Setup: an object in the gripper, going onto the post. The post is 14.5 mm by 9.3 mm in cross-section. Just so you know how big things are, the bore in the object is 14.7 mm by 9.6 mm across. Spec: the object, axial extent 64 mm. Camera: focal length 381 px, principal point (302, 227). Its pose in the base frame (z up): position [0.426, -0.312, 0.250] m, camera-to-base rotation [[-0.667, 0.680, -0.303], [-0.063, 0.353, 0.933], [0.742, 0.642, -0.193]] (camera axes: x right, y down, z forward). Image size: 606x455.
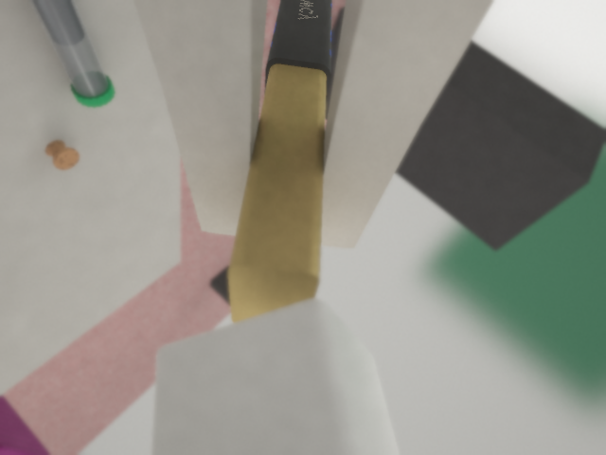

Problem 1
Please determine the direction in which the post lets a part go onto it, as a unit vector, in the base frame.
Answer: [-0.76, 0.29, -0.58]

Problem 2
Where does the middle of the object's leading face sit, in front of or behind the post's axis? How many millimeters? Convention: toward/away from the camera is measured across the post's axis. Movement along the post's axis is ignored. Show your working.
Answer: Leading end at (281, 352), post at (271, 302)
Gap along the axis ≈ 5.2 mm
Pushed straight on, it lands at (285, 306)
Its miss has a component of 2.5 px away from the viewer
Scale that way ≈ 4.0 px/mm
Offset = 2.5 / 4.0 = 0.6 mm
So: 0.6 mm behind

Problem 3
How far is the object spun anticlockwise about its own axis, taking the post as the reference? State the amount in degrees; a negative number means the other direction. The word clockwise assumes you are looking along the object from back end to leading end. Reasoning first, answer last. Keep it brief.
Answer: Across its leading end, its midline runs from (215, 371) to (353, 331)
Matched to the post, that would run from (203, 361) to (353, 343)
So it's rolled about 28° anticlockwise
So: 28

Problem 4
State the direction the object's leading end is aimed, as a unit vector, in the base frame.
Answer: [-0.61, 0.26, -0.75]

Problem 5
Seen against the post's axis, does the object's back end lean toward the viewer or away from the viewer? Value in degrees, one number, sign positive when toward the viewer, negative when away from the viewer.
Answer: -1

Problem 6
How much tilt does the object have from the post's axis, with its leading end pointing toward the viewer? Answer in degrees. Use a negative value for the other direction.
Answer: 1

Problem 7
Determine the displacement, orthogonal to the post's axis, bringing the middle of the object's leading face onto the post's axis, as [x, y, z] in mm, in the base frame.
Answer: [0.9, -0.6, -1.4]

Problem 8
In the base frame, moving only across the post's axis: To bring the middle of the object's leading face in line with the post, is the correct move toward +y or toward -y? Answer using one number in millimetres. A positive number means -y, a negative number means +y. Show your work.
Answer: Move to the right ≈ -1.7 mm, along [-0.61, 0.01, 0.80]
Move away from the viewer ≈ -0.6 mm, along [0.24, 0.96, 0.17]
y: -1.7 × 0.01 + -0.6 × 0.96 = -0.6 mm
So: 0.6
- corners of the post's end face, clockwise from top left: (227, 264), (322, 274), (304, 332), (231, 324)
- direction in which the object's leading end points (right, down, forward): [-0.16, -0.80, 0.57]
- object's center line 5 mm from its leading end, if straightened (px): (277, 402)
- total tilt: 13°
